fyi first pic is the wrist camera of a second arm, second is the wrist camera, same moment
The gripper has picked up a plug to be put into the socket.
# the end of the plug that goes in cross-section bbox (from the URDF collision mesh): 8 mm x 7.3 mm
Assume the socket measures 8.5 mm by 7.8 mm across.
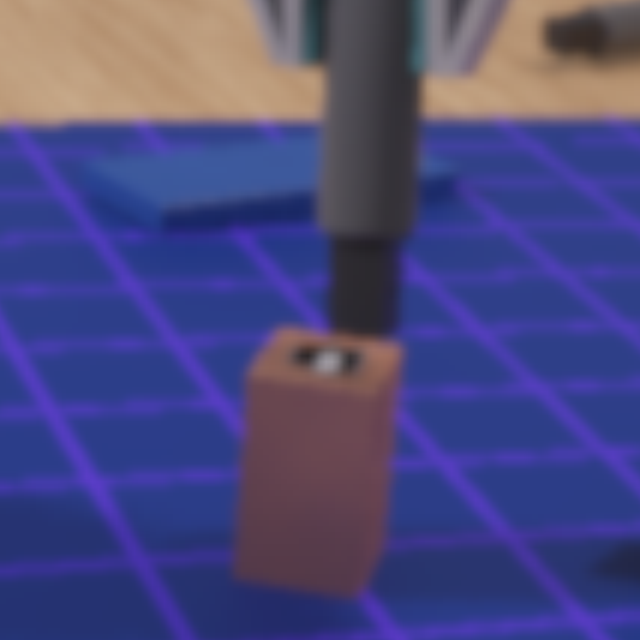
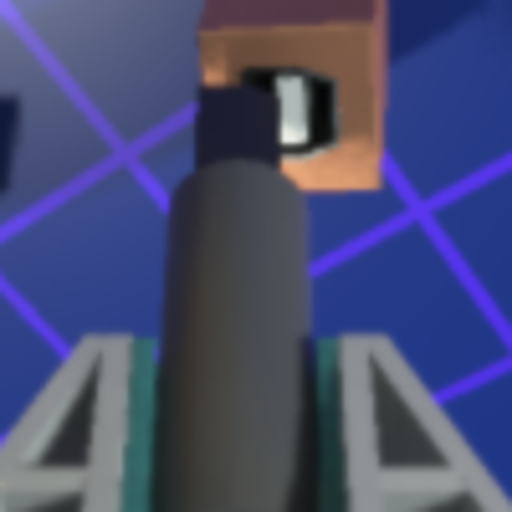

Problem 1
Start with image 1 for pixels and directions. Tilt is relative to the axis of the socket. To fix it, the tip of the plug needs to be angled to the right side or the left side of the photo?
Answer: It needs to be angled to the left side.

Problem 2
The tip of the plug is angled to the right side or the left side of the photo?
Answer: It is angled to the right side.

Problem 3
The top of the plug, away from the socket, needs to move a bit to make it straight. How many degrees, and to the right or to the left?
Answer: 2.1° to the right

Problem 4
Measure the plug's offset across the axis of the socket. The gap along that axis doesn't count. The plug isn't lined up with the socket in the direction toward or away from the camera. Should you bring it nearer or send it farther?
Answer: Farther

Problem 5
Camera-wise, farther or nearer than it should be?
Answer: Nearer

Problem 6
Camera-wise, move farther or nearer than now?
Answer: Farther

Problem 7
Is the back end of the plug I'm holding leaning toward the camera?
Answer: No.

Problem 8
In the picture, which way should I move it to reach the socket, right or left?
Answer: left

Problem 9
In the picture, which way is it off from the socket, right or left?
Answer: right
